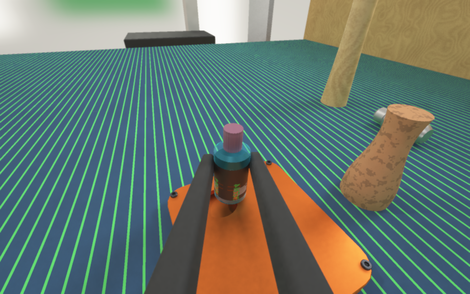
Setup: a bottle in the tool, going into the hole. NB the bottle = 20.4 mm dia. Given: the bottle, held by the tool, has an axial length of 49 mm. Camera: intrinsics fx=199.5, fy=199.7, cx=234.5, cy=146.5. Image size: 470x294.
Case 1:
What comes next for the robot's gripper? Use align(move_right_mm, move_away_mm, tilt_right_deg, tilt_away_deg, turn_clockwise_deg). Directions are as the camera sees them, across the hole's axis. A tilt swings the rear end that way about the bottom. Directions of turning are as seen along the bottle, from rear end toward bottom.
align(-6.7, -4.9, -2, 0, 0)
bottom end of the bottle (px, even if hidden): [230, 193]
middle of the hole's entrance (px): [220, 202]
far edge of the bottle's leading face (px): [229, 184]
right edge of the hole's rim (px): [237, 201]
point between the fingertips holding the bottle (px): [231, 160]
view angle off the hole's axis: 38.5°
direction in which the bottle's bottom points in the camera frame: [-0.05, 0.81, 0.59]
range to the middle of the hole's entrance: 13.1 cm
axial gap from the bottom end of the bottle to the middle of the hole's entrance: 2.1 mm
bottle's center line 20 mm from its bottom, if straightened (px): [229, 170]
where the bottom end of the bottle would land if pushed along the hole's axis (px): [230, 195]
